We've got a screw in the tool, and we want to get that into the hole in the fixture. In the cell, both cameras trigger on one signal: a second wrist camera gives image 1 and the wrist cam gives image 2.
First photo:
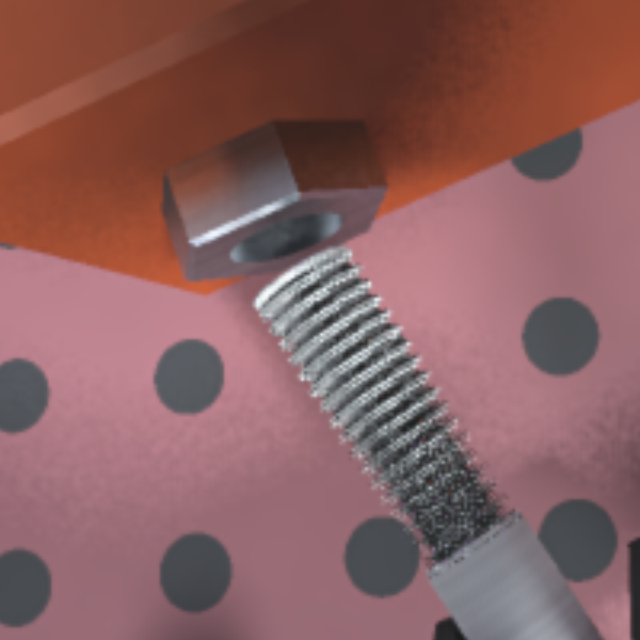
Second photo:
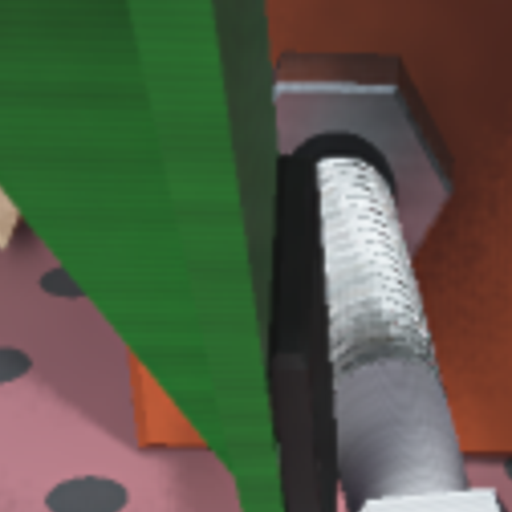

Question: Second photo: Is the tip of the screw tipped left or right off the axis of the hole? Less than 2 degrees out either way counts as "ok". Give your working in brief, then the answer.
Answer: Tip at (336, 208)
30 mm back along its center line: (405, 489)
If it were straight, that would be at (313, 430)
The difference has a component of 99.8 px right
At about 16.44 px/mm, that's 99.8 / 16.44 = 6.1 mm
Its back end leans asin(6.1 / 30) = 12° that way, so its tip points left
=> left
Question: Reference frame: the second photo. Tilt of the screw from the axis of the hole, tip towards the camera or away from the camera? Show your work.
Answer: Tip at (336, 208)
30 mm back along its center line: (405, 489)
If it were straight, that would be at (313, 430)
The difference has a component of 52.4 px away from the camera
At about 14.84 px/mm, that's 52.4 / 14.84 = 3.5 mm
Its back end leans asin(3.5 / 30) = 7° that way, so its tip points towards the camera
=> towards
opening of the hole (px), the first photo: (287, 238)
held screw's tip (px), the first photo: (300, 274)
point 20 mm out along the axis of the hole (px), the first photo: (382, 504)
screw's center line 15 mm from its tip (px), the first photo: (415, 452)
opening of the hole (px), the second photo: (338, 191)
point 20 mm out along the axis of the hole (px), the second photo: (324, 327)
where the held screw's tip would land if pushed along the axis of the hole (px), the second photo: (338, 191)
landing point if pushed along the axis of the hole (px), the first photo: (287, 238)
